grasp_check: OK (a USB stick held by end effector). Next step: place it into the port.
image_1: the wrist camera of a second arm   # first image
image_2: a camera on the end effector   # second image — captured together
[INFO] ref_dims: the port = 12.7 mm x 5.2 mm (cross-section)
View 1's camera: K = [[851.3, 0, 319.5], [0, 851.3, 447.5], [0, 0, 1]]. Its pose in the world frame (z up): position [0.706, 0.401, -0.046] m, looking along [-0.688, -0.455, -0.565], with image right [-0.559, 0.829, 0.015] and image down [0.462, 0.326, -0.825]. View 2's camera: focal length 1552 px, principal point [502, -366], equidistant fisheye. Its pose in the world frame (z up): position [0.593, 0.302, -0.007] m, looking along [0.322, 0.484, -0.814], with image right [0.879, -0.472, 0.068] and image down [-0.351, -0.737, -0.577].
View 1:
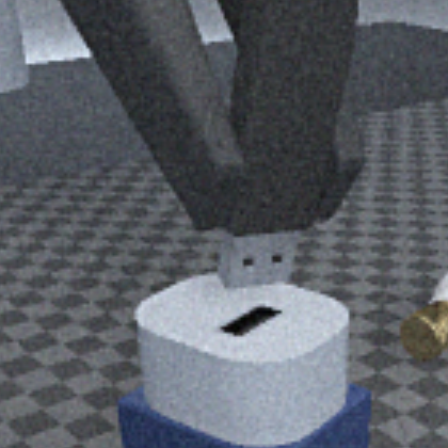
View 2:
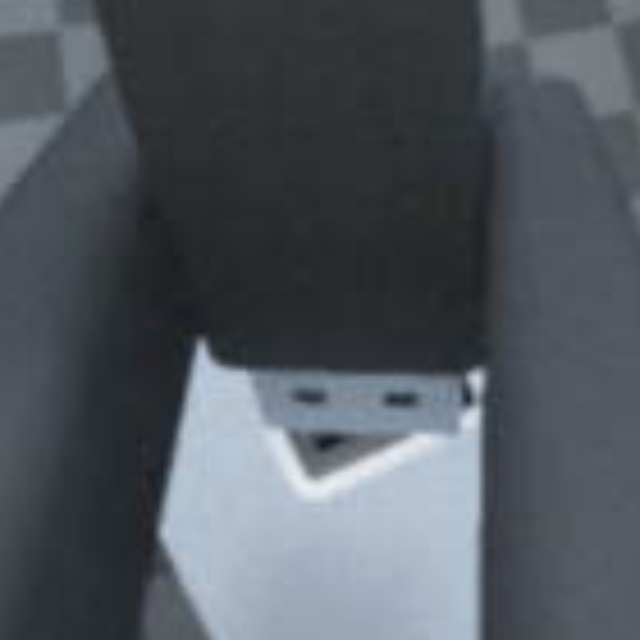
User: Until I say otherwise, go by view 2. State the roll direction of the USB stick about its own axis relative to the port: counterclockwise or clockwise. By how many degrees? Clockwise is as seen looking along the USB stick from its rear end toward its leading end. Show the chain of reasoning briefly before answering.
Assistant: Across its leading end, its midline runs from [267, 399] to [462, 404]
Matched to the port, that would run from [276, 441] to [450, 363]
So it's rolled about 29° clockwise
=> 29° clockwise
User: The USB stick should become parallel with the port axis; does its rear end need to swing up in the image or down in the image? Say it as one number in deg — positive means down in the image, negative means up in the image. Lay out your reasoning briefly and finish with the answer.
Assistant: Leading end at [364, 402]
30 mm back along its center line: [318, 143]
If it were straight, that would be at [354, 322]
The difference has a component of 184.5 px up in the image
At about 21.22 px/mm, that's 184.5 / 21.22 = 8.7 mm
Its rear end leans asin(8.7 / 30) = 17° that way, so its leading end points down in the image
=> 17
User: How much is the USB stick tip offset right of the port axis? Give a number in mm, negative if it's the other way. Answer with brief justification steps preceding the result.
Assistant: Leading end at [364, 402], port at [378, 411]
Gap along the axis ≈ 7.7 mm
Pushed straight in, it lands at [366, 416]
Its miss has a component of 12.2 px left
Scale that way ≈ 15.13 px/mm
Offset = 12.2 / 15.13 = 0.8 mm
=> -0.8
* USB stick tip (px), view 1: [252, 278]
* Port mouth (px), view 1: [250, 320]
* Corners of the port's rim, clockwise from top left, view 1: [217, 329], [260, 304], [283, 311], [240, 337]
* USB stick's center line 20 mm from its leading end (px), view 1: [271, 177]
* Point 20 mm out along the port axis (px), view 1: [247, 210]
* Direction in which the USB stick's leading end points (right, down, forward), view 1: [-0.21, 0.66, 0.72]
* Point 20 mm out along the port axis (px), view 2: [376, 370]
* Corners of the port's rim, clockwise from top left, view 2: [275, 417], [445, 337], [481, 403], [310, 485]
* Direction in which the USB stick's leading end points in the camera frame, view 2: [0.00, 0.79, 0.61]
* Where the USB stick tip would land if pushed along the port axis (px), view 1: [254, 318]
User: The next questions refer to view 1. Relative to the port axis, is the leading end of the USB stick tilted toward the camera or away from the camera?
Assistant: Away
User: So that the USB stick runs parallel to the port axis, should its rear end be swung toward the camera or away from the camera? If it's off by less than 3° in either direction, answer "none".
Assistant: Away
